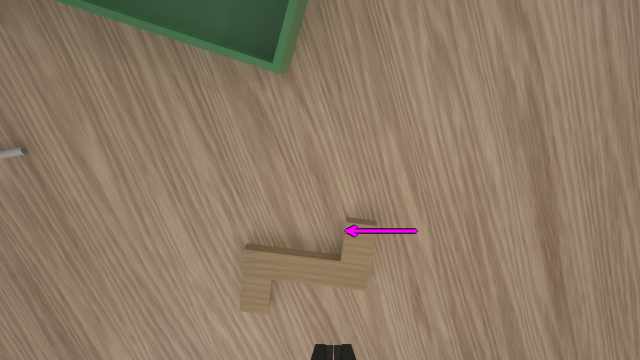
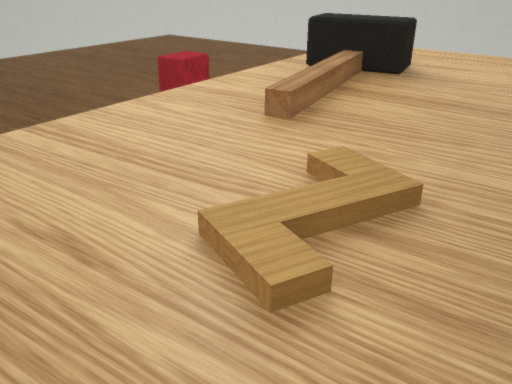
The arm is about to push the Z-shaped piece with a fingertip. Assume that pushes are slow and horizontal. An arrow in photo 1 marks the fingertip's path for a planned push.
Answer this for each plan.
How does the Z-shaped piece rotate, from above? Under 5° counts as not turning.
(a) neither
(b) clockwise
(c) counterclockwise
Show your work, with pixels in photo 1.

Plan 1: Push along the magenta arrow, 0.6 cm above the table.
Center of mass: (306, 267)
Path: (415, 231) to (347, 230)
Looking along the push, its line passes 3.5 cm right of the center of mass.
Pushing on the right turns it counterclockwise.
Answer: c
